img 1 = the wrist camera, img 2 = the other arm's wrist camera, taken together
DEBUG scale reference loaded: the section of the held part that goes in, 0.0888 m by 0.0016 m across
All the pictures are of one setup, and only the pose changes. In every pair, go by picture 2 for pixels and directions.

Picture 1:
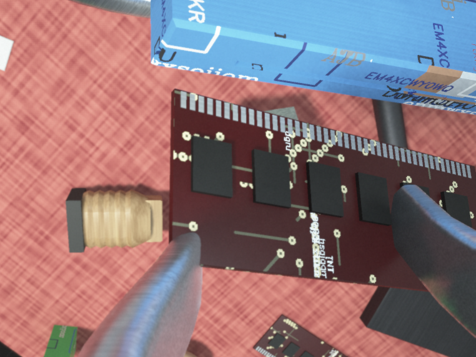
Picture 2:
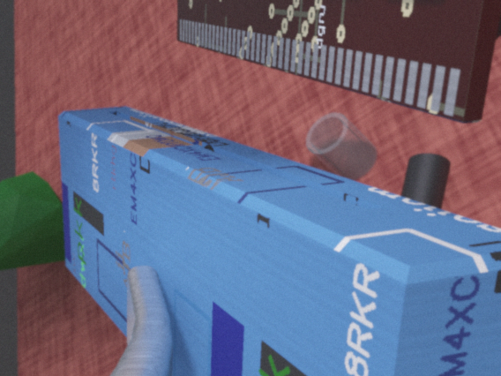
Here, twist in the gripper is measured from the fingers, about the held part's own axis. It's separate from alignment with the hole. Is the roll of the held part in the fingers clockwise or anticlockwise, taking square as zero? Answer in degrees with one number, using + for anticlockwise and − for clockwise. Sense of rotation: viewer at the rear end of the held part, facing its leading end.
-27

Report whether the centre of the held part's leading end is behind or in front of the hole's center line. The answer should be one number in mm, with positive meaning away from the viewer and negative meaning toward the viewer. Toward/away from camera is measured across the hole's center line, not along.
-14.1
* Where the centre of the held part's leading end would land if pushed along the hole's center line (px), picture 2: (262, 160)
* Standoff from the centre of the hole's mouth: 12.7 mm

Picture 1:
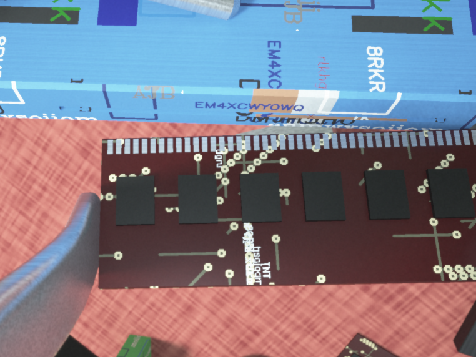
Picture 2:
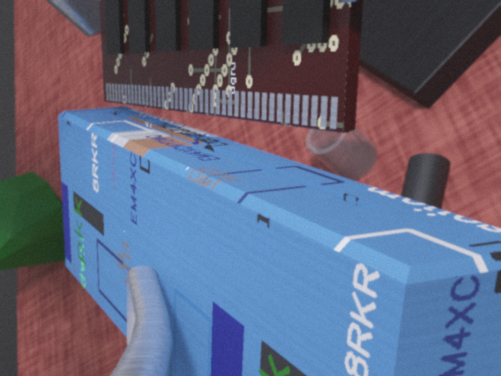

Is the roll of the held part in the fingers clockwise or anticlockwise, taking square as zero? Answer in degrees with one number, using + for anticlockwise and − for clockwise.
0

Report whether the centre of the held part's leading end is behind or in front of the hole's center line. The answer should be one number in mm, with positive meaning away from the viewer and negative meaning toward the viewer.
+10.0
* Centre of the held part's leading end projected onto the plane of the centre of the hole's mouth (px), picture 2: (189, 133)
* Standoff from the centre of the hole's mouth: 3.6 mm

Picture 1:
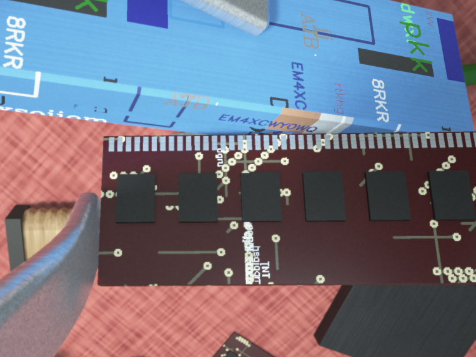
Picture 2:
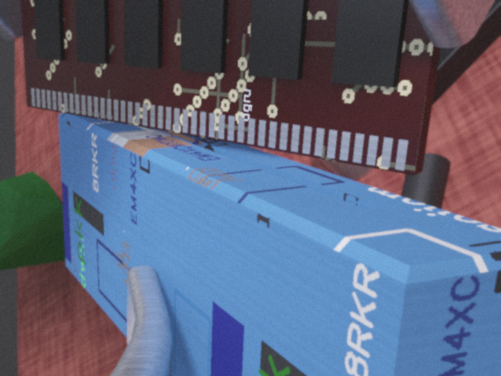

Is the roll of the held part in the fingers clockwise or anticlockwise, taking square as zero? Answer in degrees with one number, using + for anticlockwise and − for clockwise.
0

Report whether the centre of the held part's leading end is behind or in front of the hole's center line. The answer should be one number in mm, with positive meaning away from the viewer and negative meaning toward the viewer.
+4.3
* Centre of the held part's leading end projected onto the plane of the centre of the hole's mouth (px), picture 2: (170, 139)
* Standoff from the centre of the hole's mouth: 1.4 mm
